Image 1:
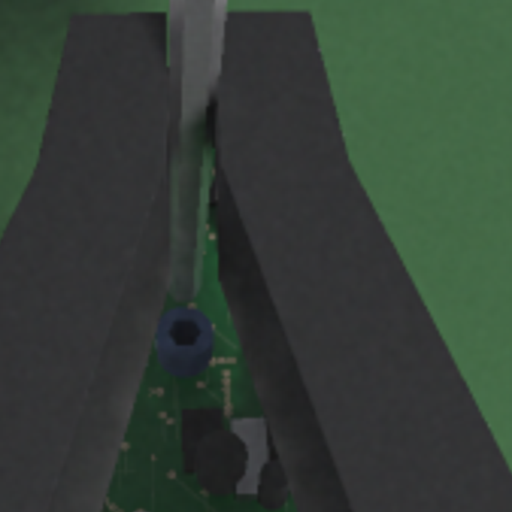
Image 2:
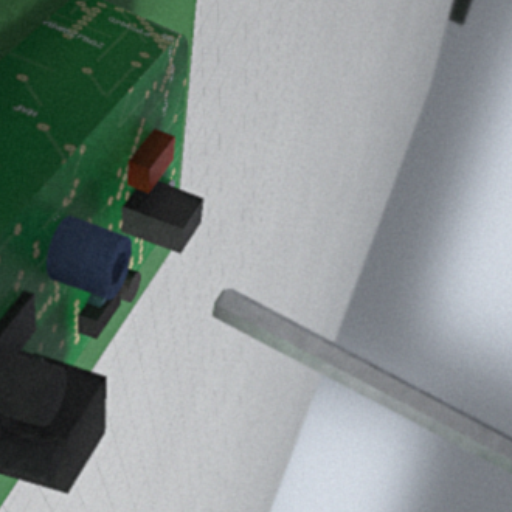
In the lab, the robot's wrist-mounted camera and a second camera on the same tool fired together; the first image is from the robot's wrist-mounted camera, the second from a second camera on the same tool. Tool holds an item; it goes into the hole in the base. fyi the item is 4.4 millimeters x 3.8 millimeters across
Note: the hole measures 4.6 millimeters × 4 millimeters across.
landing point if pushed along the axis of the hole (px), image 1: x=184, y=328
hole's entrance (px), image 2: x=118, y=268
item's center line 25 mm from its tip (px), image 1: x=186, y=222
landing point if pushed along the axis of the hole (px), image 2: x=120, y=265
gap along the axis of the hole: 11.6 mm
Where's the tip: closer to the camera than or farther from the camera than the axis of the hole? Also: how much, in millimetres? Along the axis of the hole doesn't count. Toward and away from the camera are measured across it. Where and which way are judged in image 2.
0.3 mm farther
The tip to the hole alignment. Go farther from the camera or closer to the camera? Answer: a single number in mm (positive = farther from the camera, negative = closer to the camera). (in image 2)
-0.3
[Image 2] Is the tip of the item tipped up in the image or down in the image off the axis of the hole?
up
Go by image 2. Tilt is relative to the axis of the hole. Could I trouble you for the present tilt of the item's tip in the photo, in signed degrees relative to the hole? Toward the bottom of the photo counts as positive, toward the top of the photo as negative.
-9°
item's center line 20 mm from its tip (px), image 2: x=370, y=380
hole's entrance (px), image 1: x=184, y=332
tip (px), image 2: x=220, y=301
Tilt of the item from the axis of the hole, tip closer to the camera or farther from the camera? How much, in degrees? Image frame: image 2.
8 degrees farther
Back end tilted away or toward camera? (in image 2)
toward
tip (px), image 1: x=183, y=288
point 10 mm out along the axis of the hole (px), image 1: x=184, y=297
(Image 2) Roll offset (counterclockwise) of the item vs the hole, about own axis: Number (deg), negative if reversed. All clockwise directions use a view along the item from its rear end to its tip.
-1
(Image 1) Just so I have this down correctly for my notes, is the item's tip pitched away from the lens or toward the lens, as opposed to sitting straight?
Away
